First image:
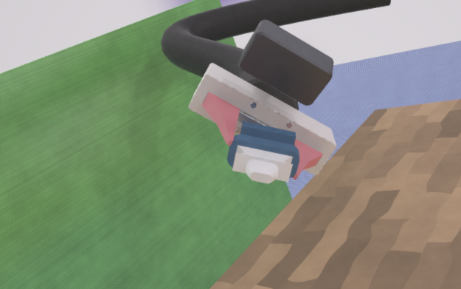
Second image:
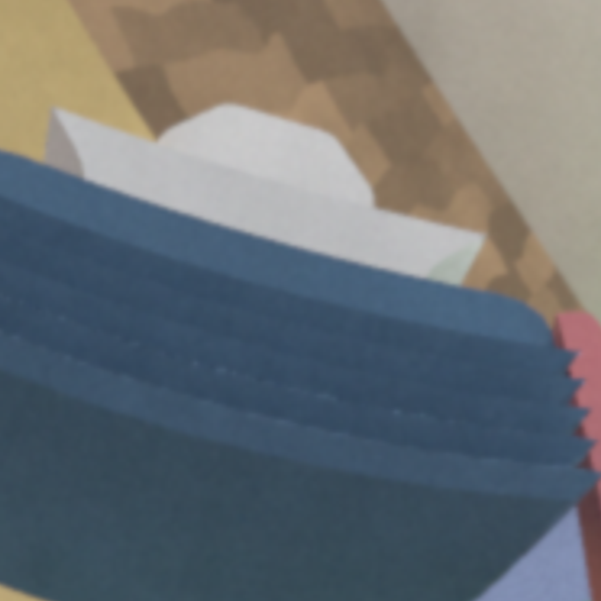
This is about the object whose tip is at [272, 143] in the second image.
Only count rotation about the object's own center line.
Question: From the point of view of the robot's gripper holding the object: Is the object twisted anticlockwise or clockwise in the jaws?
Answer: clockwise
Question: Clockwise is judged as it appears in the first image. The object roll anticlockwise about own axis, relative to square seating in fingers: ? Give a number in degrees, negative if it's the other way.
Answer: +18.0
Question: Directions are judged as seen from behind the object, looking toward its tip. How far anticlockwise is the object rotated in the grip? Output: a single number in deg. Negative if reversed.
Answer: -18.0
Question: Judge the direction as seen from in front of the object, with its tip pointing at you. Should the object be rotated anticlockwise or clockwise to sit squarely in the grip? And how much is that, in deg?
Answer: clockwise, 18.0°
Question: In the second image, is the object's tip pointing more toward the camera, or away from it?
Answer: away
